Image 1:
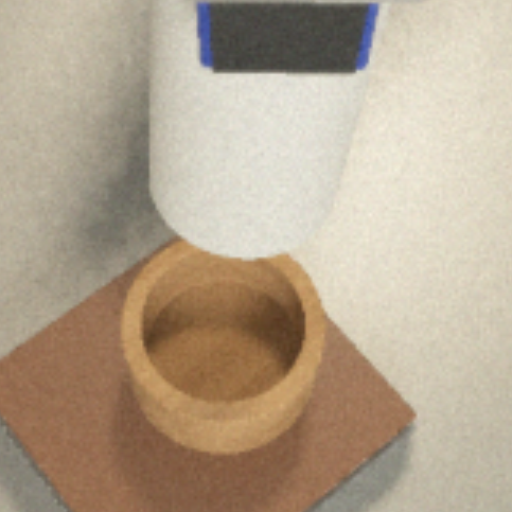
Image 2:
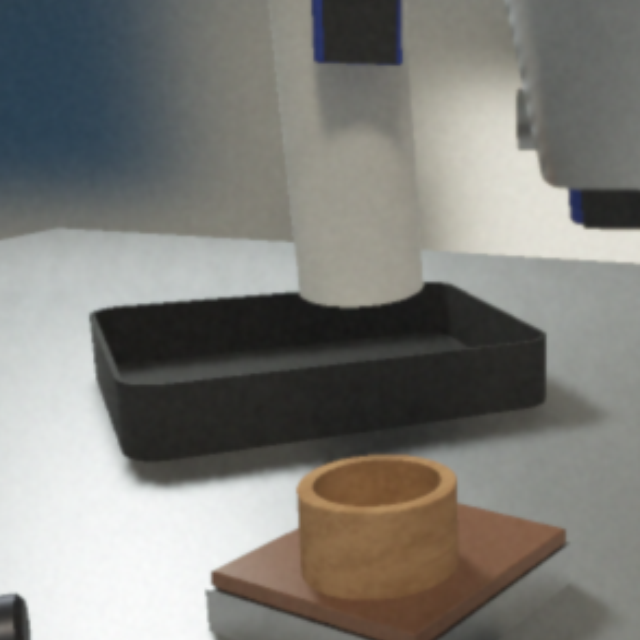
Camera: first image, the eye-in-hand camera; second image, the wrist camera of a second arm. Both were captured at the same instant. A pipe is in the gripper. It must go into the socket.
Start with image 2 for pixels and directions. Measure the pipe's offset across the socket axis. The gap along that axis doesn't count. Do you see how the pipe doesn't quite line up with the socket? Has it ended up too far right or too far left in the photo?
It's ended up too far left.
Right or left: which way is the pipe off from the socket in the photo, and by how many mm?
Left, 2.3 mm
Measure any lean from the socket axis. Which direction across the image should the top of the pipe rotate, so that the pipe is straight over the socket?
Right
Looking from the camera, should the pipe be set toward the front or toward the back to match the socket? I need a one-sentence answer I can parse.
It should be set toward the back.
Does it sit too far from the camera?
No.
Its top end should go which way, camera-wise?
Away from the camera.
